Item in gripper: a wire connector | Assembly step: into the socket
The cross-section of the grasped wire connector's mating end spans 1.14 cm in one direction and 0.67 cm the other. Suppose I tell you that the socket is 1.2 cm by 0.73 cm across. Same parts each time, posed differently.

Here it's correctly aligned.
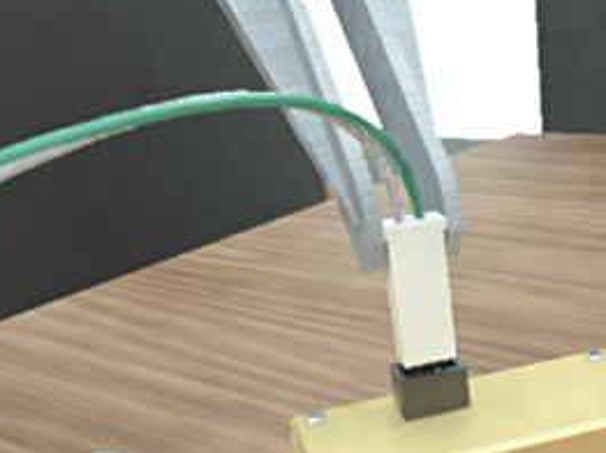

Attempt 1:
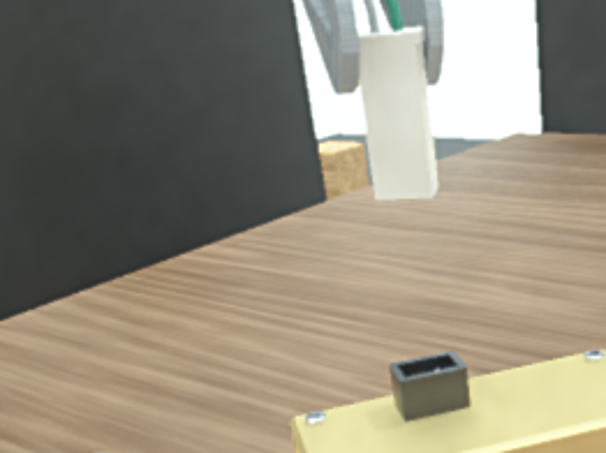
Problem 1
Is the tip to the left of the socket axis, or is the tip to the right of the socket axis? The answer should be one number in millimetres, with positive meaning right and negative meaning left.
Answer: 0
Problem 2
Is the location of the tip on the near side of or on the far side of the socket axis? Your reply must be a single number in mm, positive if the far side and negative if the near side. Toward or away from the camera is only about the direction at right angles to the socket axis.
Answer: 0
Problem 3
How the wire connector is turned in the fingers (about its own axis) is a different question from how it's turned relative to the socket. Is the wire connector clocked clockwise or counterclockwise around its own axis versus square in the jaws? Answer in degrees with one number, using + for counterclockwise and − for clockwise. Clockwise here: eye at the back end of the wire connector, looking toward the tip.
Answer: -26
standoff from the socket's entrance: 37 mm

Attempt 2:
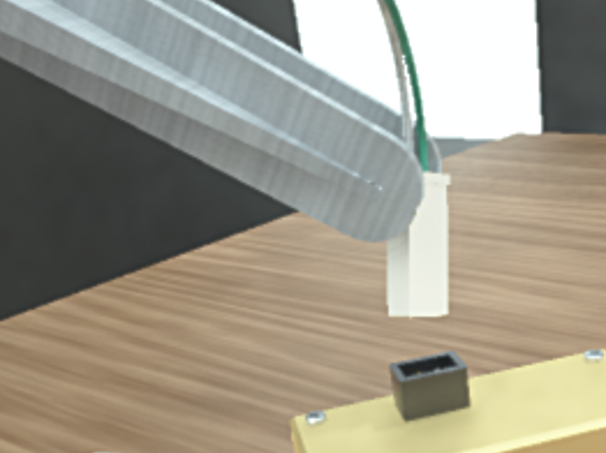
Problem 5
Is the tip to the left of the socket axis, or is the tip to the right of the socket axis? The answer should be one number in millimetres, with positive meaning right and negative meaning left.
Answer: -1
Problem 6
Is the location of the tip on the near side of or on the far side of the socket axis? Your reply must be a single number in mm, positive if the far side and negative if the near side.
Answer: +5
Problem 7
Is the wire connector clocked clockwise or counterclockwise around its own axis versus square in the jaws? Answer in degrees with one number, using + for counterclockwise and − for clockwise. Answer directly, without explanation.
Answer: -32
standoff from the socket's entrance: 9 mm

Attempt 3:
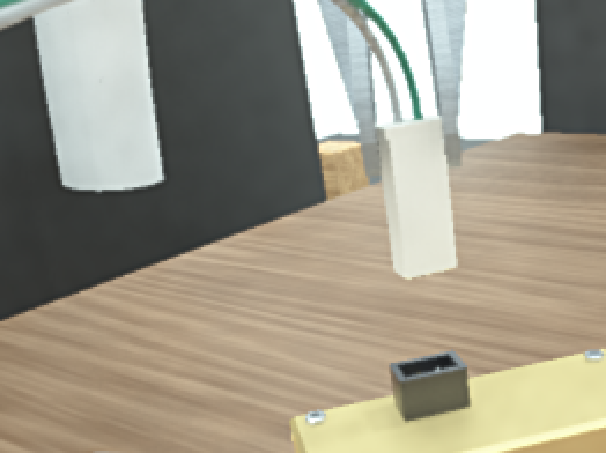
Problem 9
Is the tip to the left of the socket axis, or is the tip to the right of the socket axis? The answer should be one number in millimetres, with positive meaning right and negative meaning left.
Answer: +2
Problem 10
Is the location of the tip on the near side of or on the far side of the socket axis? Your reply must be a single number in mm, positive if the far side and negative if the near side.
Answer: +2
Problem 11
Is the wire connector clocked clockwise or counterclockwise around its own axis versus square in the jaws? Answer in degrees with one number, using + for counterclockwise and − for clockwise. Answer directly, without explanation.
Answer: +22
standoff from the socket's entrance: 20 mm

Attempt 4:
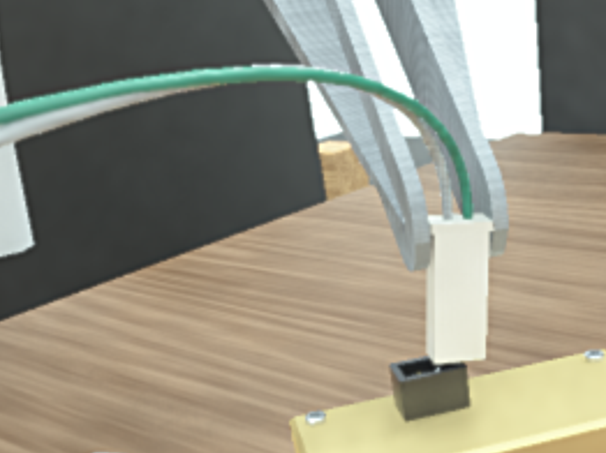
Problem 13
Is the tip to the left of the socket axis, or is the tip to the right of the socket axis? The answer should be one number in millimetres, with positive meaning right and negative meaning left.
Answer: +6
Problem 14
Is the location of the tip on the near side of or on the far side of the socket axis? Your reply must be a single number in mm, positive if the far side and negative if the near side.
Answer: +1
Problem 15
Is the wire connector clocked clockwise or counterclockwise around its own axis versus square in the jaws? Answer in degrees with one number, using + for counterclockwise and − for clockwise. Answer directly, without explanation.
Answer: 0
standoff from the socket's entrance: 1 mm

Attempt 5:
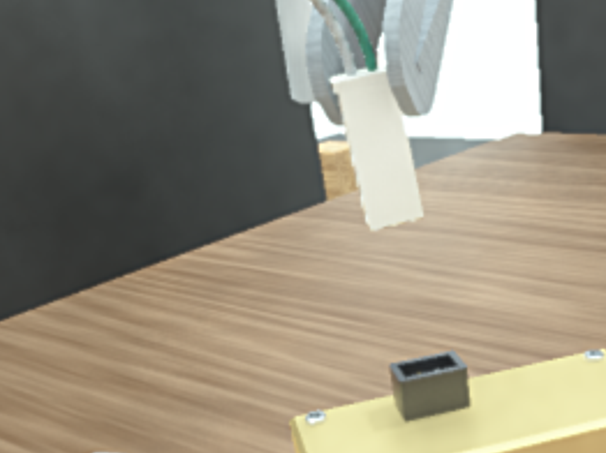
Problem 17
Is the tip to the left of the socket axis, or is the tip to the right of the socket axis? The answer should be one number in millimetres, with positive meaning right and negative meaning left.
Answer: -3
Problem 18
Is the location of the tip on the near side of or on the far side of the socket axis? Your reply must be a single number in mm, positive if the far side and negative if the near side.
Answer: +10
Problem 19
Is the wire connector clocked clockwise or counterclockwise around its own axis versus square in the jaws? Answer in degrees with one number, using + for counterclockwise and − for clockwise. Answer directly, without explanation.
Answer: +28
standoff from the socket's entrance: 29 mm

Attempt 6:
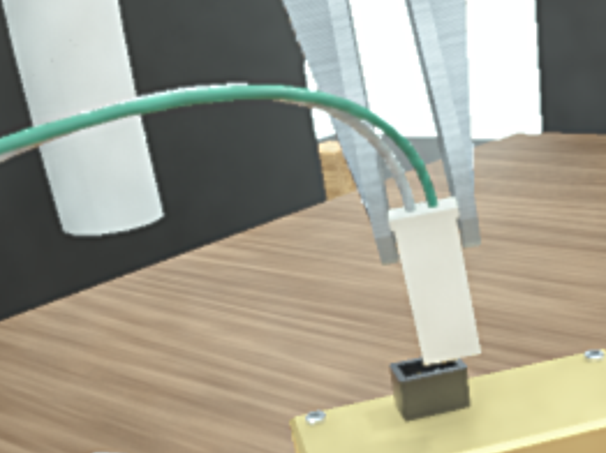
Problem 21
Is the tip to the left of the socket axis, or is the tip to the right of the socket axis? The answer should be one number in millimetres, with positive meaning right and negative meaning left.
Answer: +5
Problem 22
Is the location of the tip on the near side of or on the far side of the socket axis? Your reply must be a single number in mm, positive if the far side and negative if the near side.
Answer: -12
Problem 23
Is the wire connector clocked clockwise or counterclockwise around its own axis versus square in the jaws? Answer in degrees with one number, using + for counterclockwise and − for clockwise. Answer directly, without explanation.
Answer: -2
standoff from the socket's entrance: 7 mm

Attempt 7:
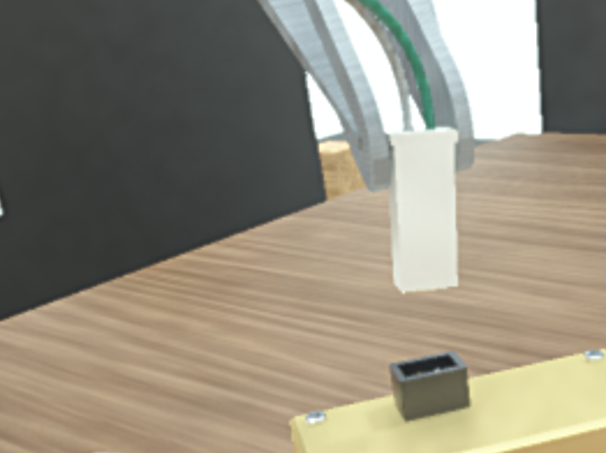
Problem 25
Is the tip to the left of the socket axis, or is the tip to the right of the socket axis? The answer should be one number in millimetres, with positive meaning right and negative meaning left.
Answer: +2
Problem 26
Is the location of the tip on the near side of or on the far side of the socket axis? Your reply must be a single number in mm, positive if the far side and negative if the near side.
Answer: -5
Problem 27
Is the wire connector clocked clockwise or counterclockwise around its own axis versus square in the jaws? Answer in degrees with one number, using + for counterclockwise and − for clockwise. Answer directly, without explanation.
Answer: 0
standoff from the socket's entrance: 20 mm
